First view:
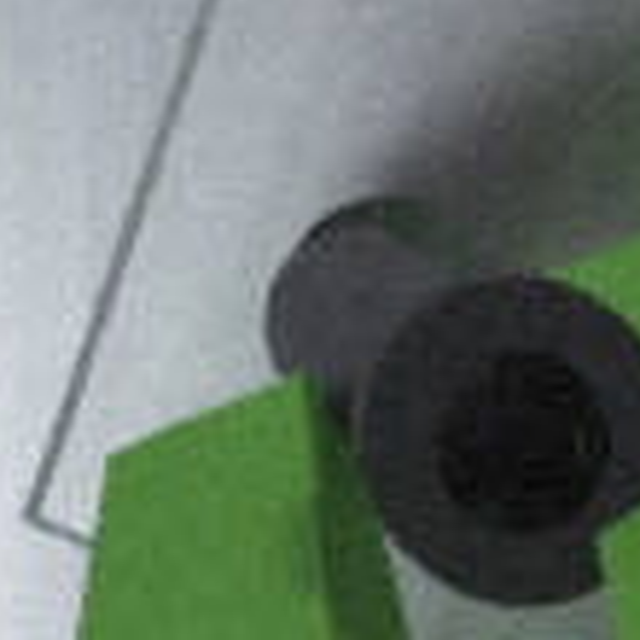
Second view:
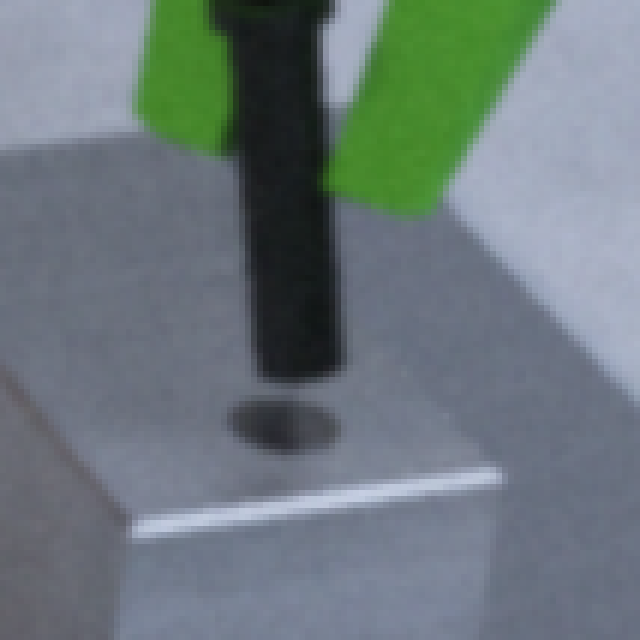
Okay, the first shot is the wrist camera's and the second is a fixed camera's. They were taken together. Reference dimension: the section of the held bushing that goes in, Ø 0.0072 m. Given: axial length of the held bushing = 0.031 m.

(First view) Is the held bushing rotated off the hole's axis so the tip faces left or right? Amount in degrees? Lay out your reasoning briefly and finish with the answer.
Tip at (356, 323)
30 mm back along its center line: (513, 435)
If it were straight, that would be at (313, 522)
The difference has a component of 200.5 px right
At about 33.26 px/mm, that's 200.5 / 33.26 = 6.0 mm
Its rear end leans asin(6.0 / 30) = 12° that way, so its tip points left
So: Left, 12 deg
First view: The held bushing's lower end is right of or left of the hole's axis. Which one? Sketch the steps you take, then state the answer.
Tip at (356, 323), hole at (390, 307)
Gap along the axis ≈ 6.1 mm
Pushed straight in, it lands at (362, 292)
Its miss has a component of 27.6 px left
Scale that way ≈ 25.34 px/mm
Offset = 27.6 / 25.34 = 1.1 mm
So: Left
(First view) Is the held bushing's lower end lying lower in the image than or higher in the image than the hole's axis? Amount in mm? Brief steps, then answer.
Tip at (356, 323), hole at (390, 307)
Gap along the axis ≈ 6.1 mm
Pushed straight in, it lands at (362, 292)
Its miss has a component of 13.5 px up in the image
Scale that way ≈ 25.59 px/mm
Offset = 13.5 / 25.59 = 0.5 mm
So: Higher, 0.5 mm
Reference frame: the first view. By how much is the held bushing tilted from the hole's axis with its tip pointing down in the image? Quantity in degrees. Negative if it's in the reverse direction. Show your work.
Tip at (356, 323)
30 mm back along its center line: (513, 435)
If it were straight, that would be at (313, 522)
The difference has a component of 89.5 px up in the image
At about 33.66 px/mm, that's 89.5 / 33.66 = 2.7 mm
Its rear end leans asin(2.7 / 30) = 5° that way, so its tip points down in the image
So: +5
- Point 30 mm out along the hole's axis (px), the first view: (358, 492)
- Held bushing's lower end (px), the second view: (300, 364)
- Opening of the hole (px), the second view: (284, 425)
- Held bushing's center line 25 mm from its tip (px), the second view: (276, 66)
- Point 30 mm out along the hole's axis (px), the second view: (338, 83)
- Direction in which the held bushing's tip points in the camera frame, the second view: [0.17, 0.84, 0.52]
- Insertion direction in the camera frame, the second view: [-0.02, 0.79, 0.61]
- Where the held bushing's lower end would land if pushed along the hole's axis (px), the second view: (289, 433)
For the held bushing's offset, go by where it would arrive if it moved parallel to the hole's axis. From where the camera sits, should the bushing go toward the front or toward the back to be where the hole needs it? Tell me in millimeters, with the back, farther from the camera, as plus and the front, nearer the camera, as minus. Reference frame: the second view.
+1.1 mm
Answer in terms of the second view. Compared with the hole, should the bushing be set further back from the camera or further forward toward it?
Further back
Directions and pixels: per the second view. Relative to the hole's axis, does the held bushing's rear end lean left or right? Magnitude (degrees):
Left, 12 deg
